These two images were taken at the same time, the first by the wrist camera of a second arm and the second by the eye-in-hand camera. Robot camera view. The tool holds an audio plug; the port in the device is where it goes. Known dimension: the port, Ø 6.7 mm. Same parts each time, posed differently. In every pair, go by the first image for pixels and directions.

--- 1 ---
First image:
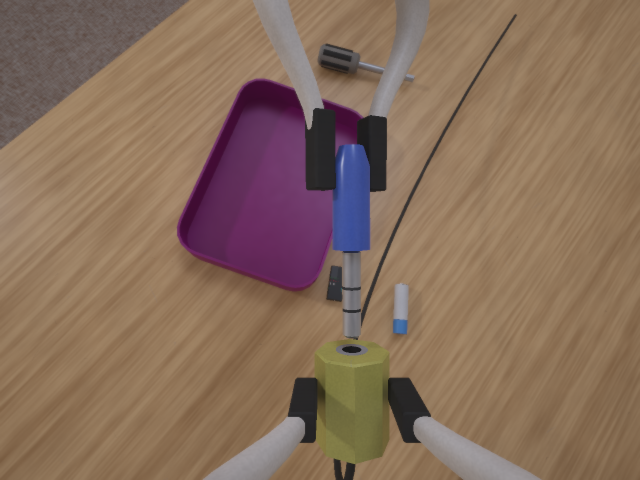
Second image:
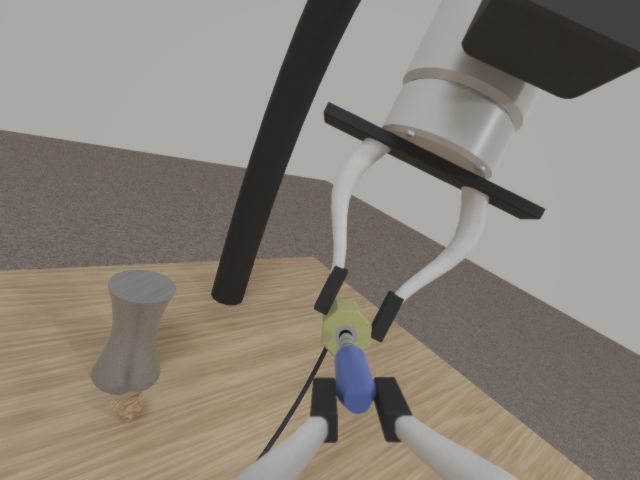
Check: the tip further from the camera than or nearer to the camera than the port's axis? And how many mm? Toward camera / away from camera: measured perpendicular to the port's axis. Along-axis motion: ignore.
0.0 mm
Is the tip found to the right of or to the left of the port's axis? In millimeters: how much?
0.0 mm
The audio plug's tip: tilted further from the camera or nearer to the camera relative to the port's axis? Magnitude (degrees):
0°
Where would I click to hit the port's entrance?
x=351, y=349
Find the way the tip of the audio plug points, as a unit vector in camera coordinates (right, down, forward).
[0.01, 1.00, 0.06]
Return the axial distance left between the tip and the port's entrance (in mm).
4.6

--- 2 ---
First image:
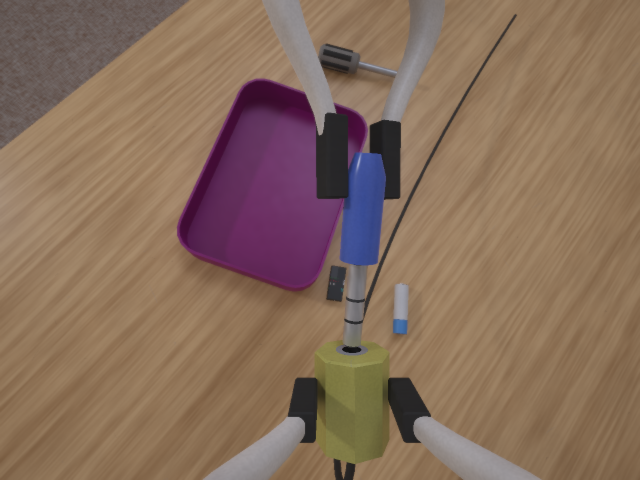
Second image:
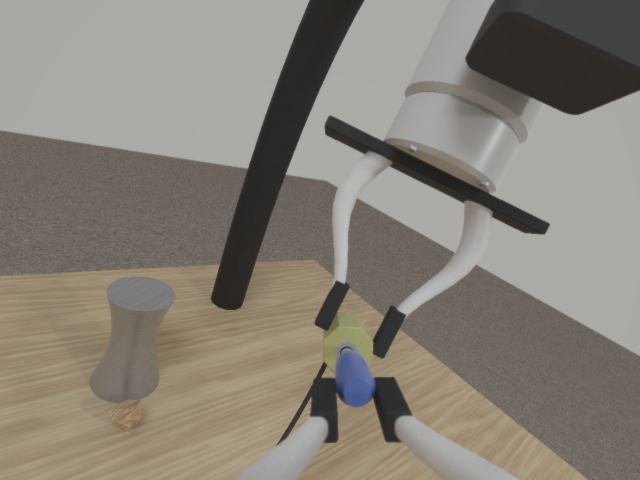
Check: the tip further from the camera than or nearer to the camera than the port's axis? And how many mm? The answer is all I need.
0.0 mm
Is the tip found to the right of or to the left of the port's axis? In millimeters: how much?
0.1 mm left
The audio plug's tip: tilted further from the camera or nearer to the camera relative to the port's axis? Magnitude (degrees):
7° further
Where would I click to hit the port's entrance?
x=351, y=349
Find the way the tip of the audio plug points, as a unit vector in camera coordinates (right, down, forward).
[-0.06, 0.98, 0.19]
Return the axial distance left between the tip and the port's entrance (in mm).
1.6

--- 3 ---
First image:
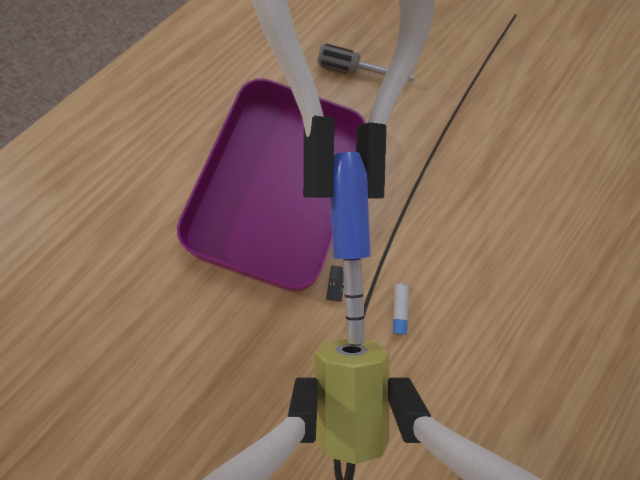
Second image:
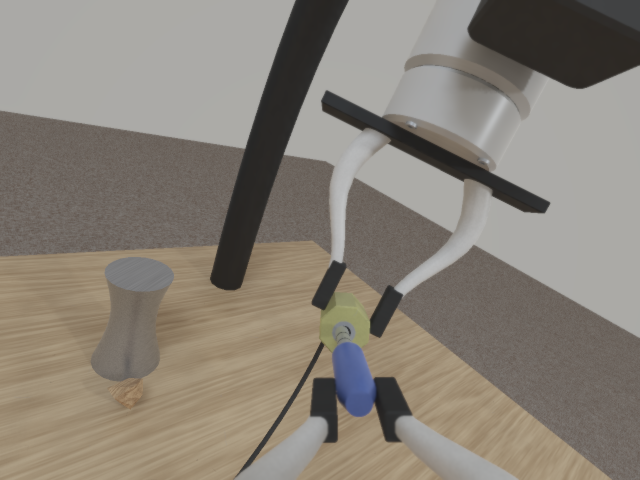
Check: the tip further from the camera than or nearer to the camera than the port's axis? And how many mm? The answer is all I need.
0.3 mm nearer
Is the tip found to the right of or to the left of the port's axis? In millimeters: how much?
1.5 mm right
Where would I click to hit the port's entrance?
x=351, y=349
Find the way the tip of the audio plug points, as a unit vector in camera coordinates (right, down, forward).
[0.05, 1.00, 0.06]
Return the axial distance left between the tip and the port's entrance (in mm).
2.2

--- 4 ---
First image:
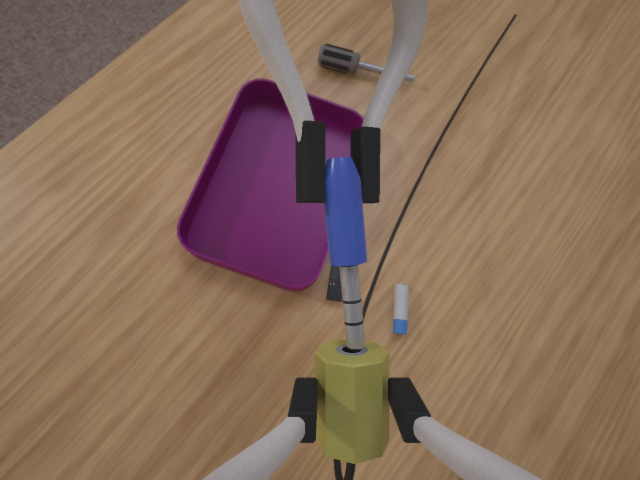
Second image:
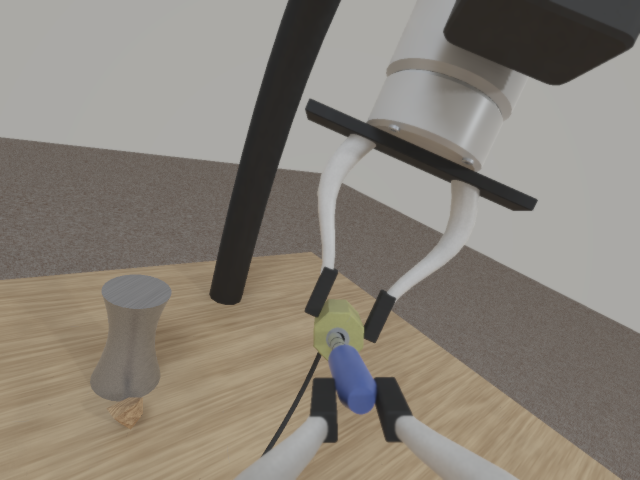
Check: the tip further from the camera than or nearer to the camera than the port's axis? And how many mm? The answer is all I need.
0.2 mm further
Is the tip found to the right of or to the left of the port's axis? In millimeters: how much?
1.5 mm right
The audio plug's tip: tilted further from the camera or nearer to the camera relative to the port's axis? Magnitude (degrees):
3° further
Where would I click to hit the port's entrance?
x=351, y=349
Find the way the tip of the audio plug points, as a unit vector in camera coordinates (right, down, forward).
[0.10, 0.99, 0.11]
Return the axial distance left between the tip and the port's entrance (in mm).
0.5

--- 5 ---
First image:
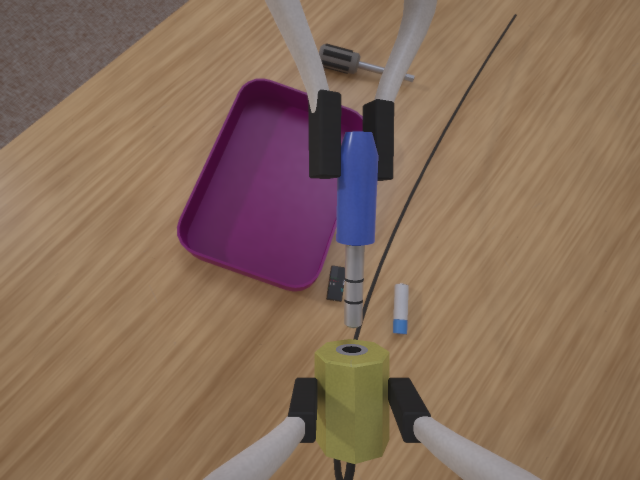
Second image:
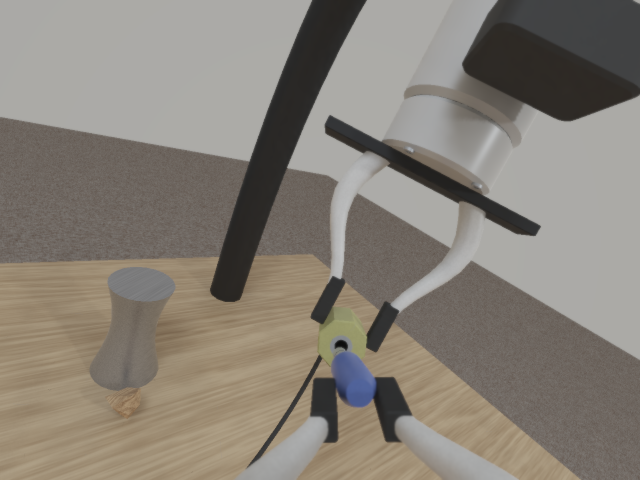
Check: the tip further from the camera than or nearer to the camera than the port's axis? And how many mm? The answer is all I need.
1.4 mm further
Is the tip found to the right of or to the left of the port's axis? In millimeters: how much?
0.4 mm right
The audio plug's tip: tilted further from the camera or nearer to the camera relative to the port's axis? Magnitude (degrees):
9° further
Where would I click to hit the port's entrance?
x=351, y=349
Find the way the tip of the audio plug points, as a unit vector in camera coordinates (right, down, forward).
[-0.01, 0.97, 0.23]
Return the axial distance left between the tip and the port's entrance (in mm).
8.1

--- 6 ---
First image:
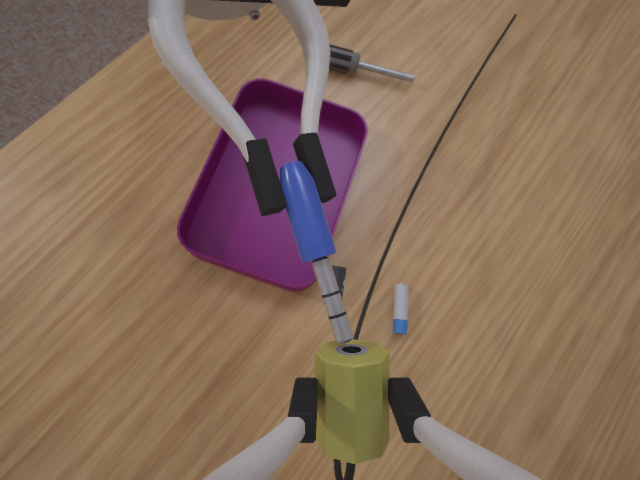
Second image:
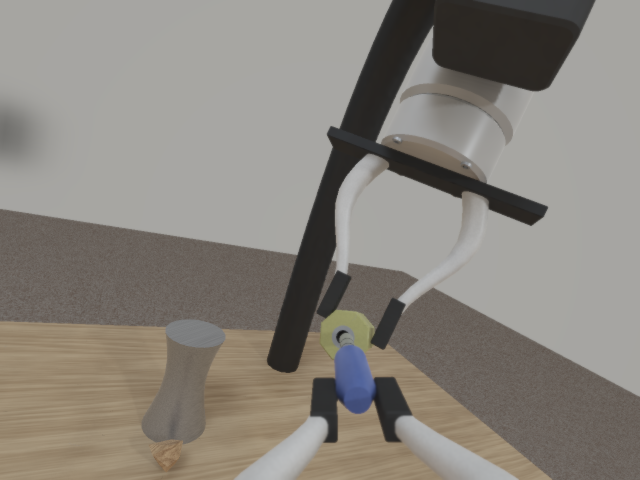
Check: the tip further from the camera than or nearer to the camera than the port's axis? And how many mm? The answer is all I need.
0.3 mm nearer
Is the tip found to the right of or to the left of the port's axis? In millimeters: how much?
2.1 mm left
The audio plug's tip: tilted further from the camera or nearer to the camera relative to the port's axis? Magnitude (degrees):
7° nearer
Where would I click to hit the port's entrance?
x=351, y=349
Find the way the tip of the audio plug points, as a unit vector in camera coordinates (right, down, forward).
[0.30, 0.95, -0.07]
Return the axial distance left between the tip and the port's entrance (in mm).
2.9
